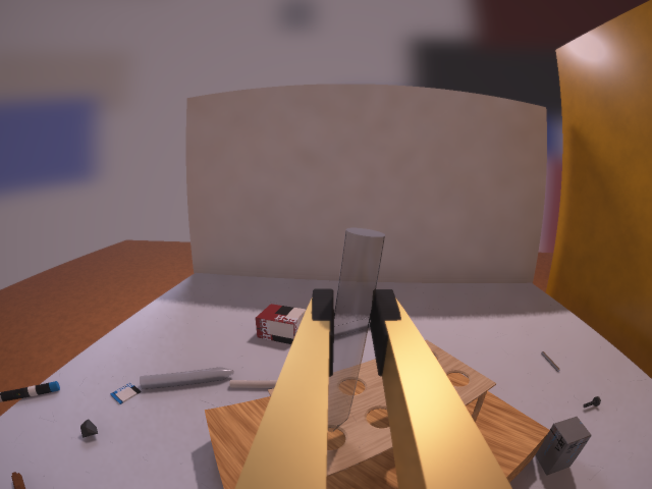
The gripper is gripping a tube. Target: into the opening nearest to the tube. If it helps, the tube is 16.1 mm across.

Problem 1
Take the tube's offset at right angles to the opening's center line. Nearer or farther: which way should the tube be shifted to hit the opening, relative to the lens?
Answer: Nearer
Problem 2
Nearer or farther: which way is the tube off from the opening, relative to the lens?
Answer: Farther
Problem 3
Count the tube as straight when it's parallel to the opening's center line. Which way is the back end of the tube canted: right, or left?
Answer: It's canted right.
